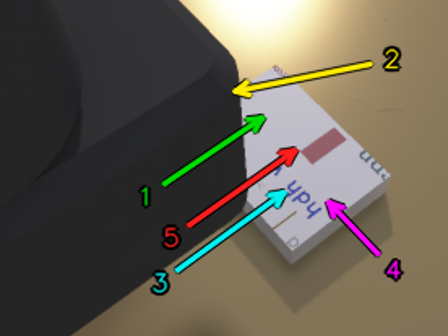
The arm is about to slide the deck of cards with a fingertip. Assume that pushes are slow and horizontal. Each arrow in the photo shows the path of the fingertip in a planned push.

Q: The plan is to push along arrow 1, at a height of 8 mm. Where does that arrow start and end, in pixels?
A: From [164, 183] to [262, 118]

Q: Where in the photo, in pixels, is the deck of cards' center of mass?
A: [283, 159]

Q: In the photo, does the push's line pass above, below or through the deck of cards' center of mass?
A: Above it

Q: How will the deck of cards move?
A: It slides, and turns clockwise by about 40° (seen from above).
